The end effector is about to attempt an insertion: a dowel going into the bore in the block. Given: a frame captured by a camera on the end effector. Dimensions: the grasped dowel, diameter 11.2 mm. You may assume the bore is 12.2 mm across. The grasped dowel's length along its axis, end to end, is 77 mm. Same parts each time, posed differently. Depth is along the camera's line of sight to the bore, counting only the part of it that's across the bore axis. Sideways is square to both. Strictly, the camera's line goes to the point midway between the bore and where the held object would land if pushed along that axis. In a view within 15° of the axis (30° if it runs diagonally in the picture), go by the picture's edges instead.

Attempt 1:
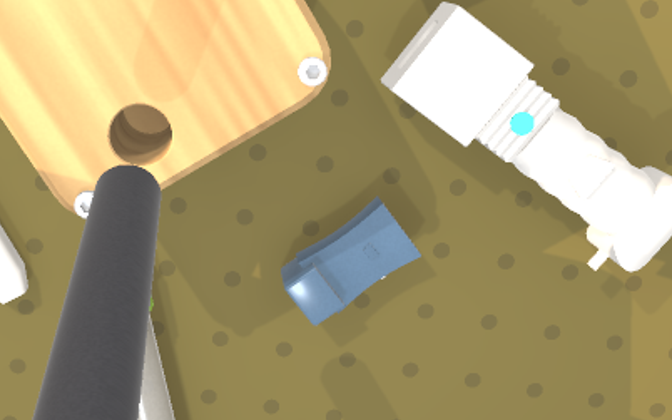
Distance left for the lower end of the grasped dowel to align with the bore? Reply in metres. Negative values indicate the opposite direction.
-0.0005

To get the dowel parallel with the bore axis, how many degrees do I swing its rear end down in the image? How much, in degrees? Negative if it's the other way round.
-9

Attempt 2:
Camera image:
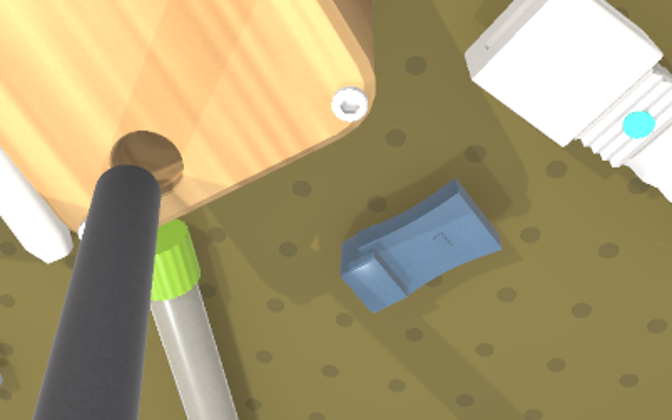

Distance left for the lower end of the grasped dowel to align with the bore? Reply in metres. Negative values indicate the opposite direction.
-0.0010

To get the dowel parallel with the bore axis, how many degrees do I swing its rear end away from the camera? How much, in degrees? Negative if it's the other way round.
+8

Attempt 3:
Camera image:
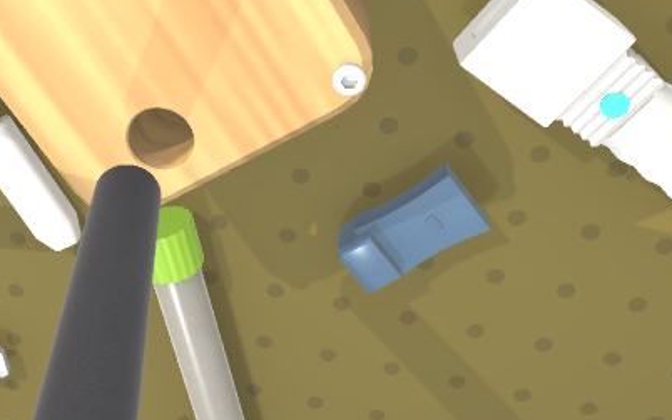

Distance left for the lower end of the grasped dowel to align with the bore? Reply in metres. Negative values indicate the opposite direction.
-0.0014

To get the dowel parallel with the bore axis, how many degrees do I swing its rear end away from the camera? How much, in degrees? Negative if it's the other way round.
+6
